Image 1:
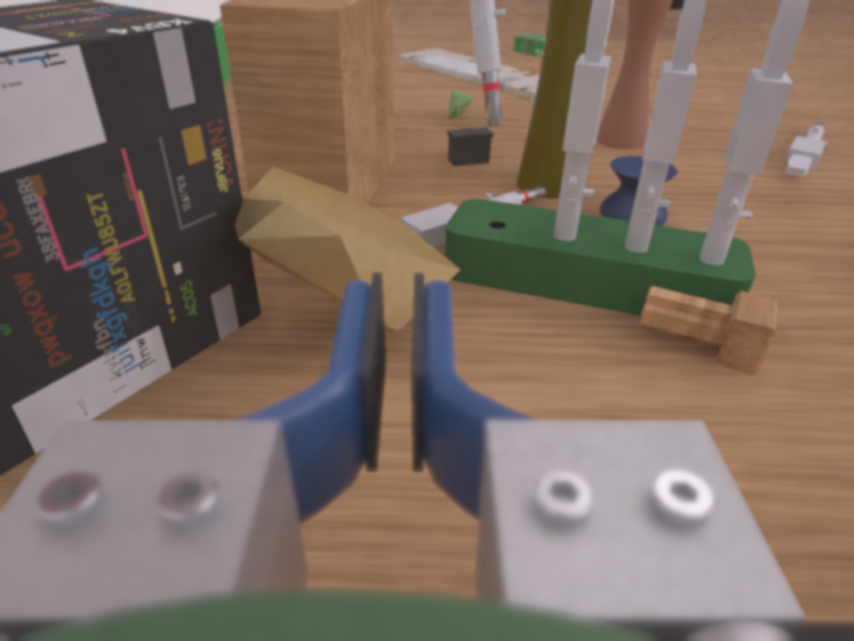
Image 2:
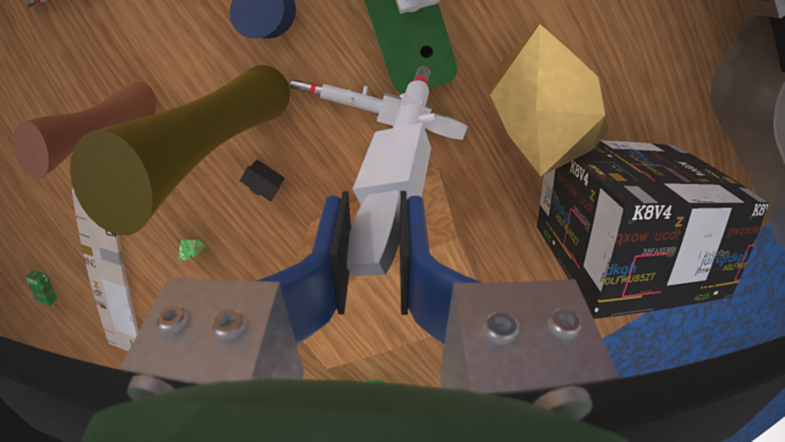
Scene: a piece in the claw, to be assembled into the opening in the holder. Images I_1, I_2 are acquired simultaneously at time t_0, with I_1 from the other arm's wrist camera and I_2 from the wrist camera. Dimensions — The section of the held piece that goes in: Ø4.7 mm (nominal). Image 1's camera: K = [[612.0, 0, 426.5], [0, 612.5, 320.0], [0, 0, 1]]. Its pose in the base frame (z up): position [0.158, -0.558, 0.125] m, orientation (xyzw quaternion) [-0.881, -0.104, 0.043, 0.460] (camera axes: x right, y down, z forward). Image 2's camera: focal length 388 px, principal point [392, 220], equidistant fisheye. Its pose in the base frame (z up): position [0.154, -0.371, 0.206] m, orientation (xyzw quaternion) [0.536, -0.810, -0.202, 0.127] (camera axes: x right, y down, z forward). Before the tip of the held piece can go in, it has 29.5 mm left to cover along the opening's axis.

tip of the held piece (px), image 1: [495, 126]
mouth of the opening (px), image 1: [497, 224]
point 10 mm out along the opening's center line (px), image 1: [500, 195]
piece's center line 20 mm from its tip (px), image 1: [487, 55]
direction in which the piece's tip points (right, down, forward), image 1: [0.14, 0.95, 0.26]
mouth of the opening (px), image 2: [426, 51]
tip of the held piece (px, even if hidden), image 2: [423, 70]
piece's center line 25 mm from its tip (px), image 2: [413, 104]
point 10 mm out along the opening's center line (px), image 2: [428, 52]
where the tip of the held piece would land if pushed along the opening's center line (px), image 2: [419, 64]
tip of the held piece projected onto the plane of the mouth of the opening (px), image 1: [487, 216]
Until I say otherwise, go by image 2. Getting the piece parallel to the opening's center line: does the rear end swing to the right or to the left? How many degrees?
right, 10°
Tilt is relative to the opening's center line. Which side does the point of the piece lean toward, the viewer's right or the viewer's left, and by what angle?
The viewer's right, 10°
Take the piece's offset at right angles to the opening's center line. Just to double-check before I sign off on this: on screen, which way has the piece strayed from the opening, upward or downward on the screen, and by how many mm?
Downward, 5.5 mm
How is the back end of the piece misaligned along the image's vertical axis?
Tilted down
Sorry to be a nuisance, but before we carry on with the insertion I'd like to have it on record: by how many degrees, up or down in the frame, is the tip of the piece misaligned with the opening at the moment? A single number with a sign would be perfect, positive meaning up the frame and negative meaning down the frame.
+19°
